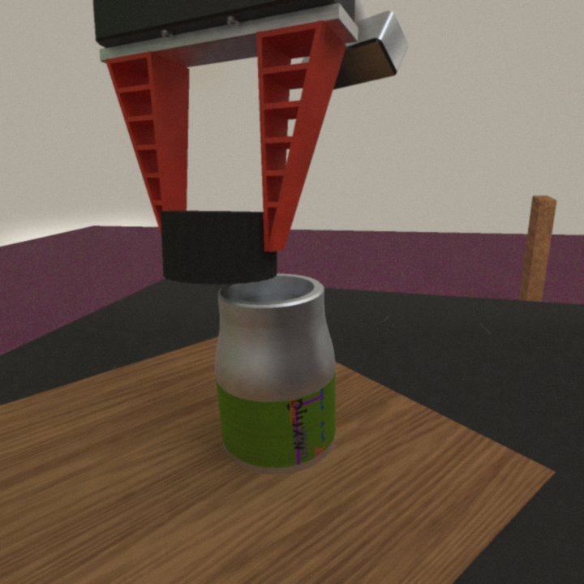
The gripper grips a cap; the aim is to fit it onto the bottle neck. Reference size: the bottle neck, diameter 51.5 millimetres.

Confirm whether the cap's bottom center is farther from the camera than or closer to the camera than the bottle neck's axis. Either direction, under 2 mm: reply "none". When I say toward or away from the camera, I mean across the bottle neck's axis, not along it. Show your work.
Bottom at [221, 274], bottle neck at [271, 287]
Gap along the axis ≈ 5.6 mm
Pushed straight on, it lands at [222, 285]
Its miss has a component of 6.0 px farther from the camera
Scale that way ≈ 0.59 px/mm
Offset = 6.0 / 0.59 = 10.2 mm
Final answer: Farther
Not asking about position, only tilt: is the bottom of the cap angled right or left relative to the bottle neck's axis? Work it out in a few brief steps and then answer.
Bottom at [221, 274]
30 mm back along its center line: [220, 213]
If it were straight, that would be at [215, 213]
The difference has a component of 4.4 px right
At about 2.1 px/mm, that's 4.4 / 2.1 = 2.1 mm
Its top leans asin(2.1 / 30) = 4° that way, so its bottom points left
Final answer: Left
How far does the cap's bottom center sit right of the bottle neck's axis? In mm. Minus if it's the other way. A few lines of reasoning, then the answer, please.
Bottom at [221, 274], bottle neck at [271, 287]
Gap along the axis ≈ 5.6 mm
Pushed straight on, it lands at [222, 285]
Its miss has a component of 48.3 px left
Scale that way ≈ 2.03 px/mm
Offset = 48.3 / 2.03 = 23.8 mm
Final answer: -23.8
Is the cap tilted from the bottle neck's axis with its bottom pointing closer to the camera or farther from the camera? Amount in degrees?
Closer, 6°
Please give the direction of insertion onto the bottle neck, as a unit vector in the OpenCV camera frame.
[0.04, 0.95, 0.31]
